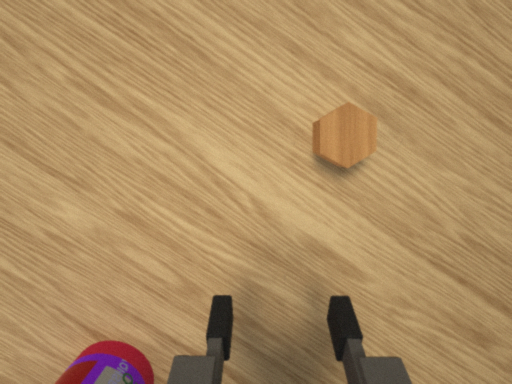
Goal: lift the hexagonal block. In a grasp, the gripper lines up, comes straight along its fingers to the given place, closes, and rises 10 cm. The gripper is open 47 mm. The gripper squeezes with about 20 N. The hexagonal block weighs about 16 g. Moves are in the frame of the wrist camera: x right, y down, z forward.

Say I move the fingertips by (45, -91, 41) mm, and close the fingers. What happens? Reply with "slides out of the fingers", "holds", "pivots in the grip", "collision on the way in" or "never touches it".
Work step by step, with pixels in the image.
Open fingertips: (309, 139) and (383, 139)
Their height above the table: 21 mm
Way in: clear.
The fingers overlap it by 8 mm from their tips.
Width at the pads: 35 mm
Once gripped, the pads press on it head-on.
Weight: about 16 g
Center of mass: (342, 136)
The pads can hold that.
Answer: holds

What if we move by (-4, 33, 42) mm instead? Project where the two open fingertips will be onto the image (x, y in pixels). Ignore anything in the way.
(231, 331) and (304, 332)

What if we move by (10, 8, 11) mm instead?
(254, 313) and (342, 313)

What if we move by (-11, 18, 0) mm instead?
(210, 343) and (305, 344)

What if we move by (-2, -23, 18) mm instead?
(231, 253) and (315, 253)

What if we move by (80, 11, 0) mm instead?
(393, 329) and (489, 329)

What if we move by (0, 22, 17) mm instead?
(235, 335) and (320, 335)

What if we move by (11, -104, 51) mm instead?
(255, 122) and (325, 121)

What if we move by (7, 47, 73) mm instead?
(250, 330) and (313, 331)
